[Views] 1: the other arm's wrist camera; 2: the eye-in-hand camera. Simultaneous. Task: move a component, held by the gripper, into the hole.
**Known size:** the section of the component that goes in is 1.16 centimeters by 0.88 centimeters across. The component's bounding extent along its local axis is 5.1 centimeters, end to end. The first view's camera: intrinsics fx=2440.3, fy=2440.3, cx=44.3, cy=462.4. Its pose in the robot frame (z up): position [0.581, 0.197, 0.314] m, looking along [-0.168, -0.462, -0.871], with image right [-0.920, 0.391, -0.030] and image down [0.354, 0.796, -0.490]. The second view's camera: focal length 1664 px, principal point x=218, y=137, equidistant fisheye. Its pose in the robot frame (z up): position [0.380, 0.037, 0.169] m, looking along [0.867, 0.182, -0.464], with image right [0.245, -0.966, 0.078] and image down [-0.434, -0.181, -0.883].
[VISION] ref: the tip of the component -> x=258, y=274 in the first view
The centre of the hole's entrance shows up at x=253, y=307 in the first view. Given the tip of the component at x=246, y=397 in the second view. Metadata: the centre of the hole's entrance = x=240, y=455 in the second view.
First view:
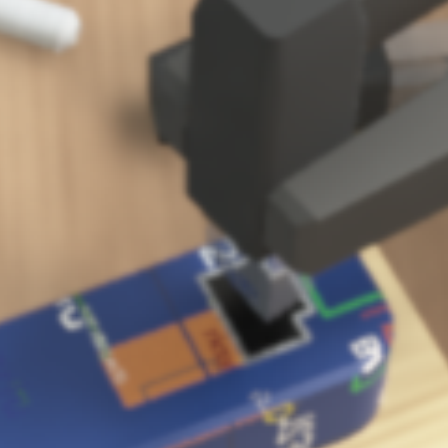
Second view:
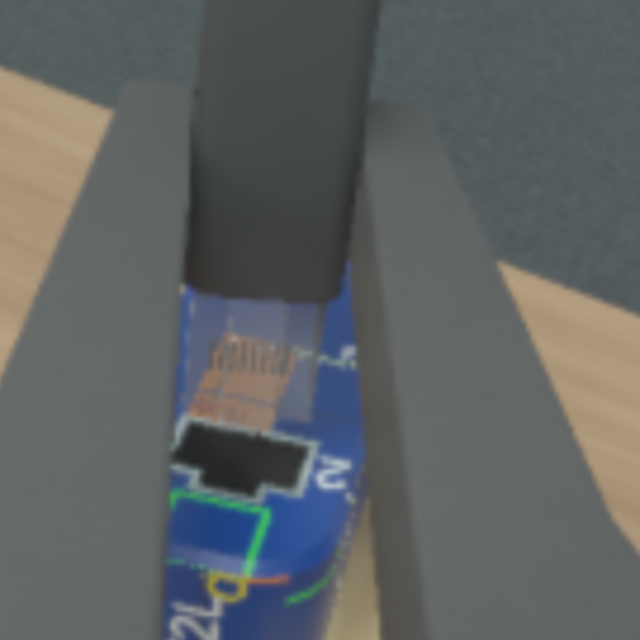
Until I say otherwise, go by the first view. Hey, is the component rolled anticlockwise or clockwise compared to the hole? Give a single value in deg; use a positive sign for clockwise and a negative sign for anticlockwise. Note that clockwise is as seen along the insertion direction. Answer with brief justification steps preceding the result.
Across its lower end, its midline runs from x=228, y=293 to x=287, y=255
Matched to the hole, that would run from x=223, y=287 to x=292, y=261
So it's rolled about 13° anticlockwise
So: -13
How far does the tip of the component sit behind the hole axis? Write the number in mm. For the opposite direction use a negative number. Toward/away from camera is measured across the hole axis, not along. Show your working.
The first view: lower end at x=258, y=274, hole at x=253, y=307
The second view: lower end at x=246, y=397, hole at x=240, y=455
Let g be the gap along the axis, d the offset away from the first view's camera, and s the offset to the right in the first view
s ≈ 0.2 mm
In the first view it looks 3.9 mm out along the axis: 0.55 g + 0.84 d = 3.9
In the second view it looks 5.4 mm out along the axis: 0.78 g - 0.39 d - 0.48 s = 5.4
Solving: g = 7.1 mm, d = 0.0 mm
So: 0.0
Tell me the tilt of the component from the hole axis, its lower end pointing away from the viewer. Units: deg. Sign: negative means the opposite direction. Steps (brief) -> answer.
Lower end at x=258, y=274
30 mm back along its center line: x=271, y=115
If it were straight, that would be at x=271, y=115
The difference has a component of 0.0 px away from the viewer
At about 7.6 px/mm, that's 0.0 / 7.6 = 0.0 mm
Its back end leans asin(0.0 / 30) = 0° that way
So: 0
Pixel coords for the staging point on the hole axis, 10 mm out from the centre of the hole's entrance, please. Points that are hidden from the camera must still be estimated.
x=257, y=260
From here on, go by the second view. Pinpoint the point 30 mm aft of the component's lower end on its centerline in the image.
x=277, y=107
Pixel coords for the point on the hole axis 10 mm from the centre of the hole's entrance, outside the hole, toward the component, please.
x=249, y=370
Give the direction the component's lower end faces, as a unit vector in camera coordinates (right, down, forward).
[-0.08, 0.88, 0.46]
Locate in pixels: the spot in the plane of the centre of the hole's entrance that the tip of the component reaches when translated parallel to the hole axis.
x=239, y=456
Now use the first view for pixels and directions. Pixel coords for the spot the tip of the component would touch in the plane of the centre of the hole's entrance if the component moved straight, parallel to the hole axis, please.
x=255, y=307
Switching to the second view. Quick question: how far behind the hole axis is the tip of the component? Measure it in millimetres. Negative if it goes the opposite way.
-0.2
